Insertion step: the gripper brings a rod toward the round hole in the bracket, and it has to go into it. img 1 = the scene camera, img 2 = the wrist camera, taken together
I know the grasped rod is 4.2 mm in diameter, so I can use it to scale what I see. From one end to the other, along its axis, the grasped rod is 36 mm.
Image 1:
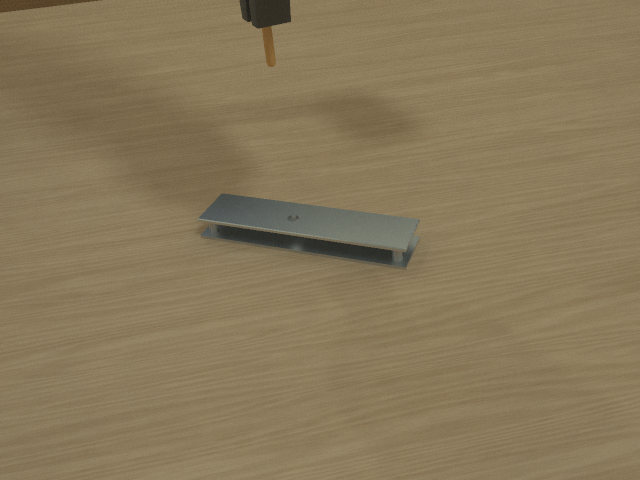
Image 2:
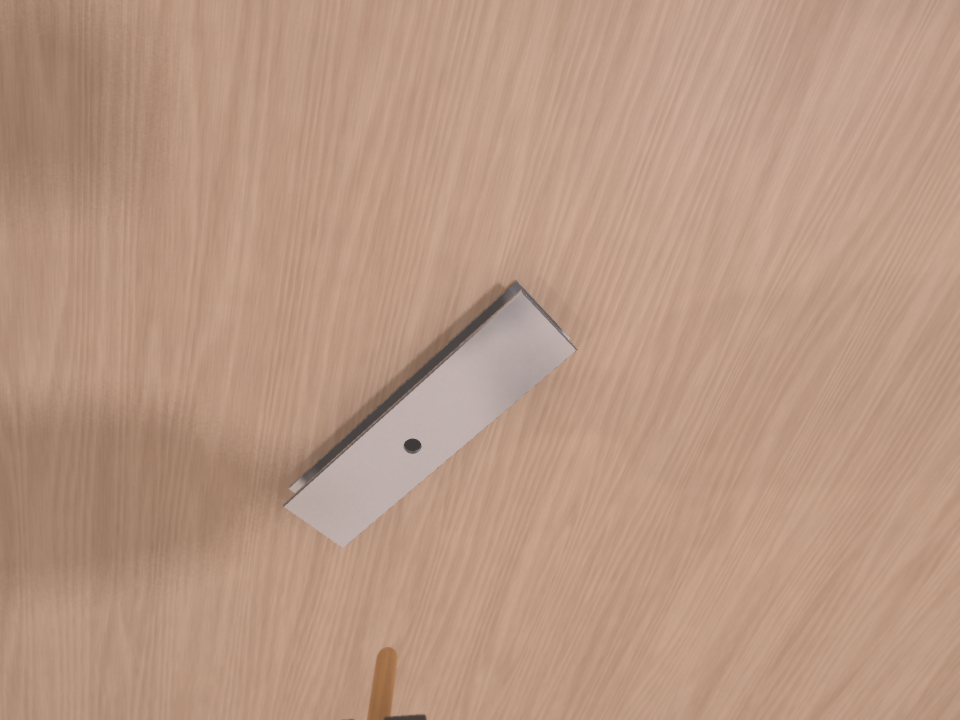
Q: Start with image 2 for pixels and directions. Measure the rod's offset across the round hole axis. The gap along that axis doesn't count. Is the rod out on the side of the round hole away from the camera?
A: Yes
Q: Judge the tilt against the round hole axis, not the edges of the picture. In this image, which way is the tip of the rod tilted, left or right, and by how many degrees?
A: Right, 3 degrees
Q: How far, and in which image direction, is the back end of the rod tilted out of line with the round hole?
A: 3° to the left
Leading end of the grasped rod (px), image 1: (271, 66)
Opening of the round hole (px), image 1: (292, 218)
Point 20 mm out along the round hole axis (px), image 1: (288, 182)
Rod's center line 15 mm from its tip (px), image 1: (267, 31)
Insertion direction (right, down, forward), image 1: [0.07, 0.83, 0.55]
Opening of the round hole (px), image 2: (412, 446)
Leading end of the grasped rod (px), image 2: (388, 649)
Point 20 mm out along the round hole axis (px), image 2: (411, 483)
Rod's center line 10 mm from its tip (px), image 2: (381, 695)
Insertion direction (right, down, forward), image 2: [-0.09, -0.41, 0.91]
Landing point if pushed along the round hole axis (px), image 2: (402, 448)
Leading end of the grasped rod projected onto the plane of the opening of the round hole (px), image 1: (288, 215)
